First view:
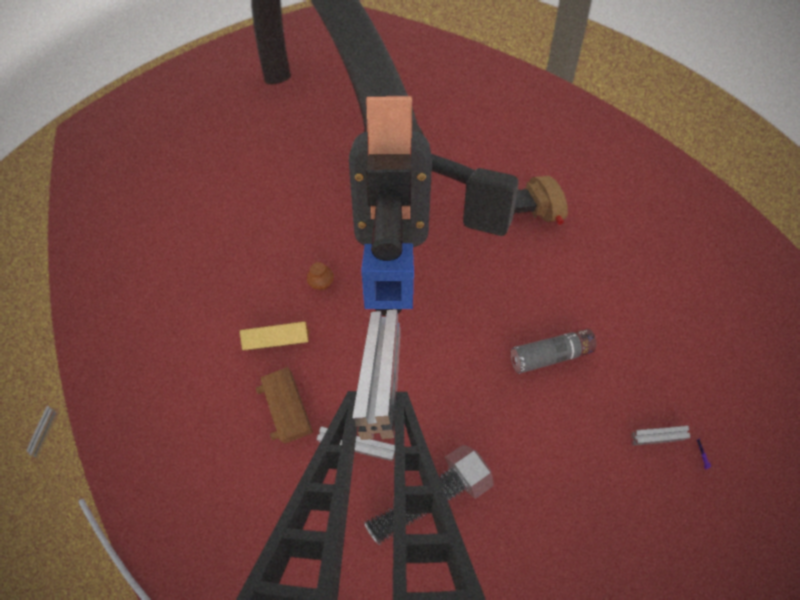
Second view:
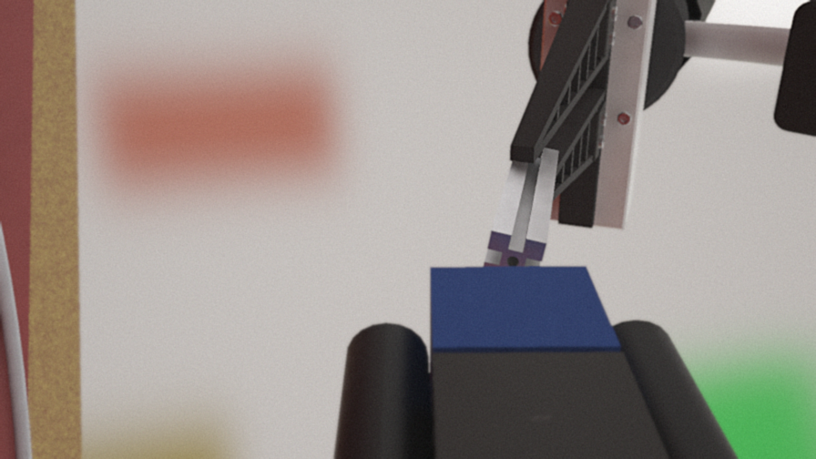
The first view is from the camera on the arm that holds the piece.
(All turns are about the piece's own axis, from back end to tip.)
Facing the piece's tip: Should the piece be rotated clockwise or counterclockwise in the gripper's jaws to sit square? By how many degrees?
9 degrees counterclockwise

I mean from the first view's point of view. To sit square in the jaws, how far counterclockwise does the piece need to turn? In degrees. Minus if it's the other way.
-9

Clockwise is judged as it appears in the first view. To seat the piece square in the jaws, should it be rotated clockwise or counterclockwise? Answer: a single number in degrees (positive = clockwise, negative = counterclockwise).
9
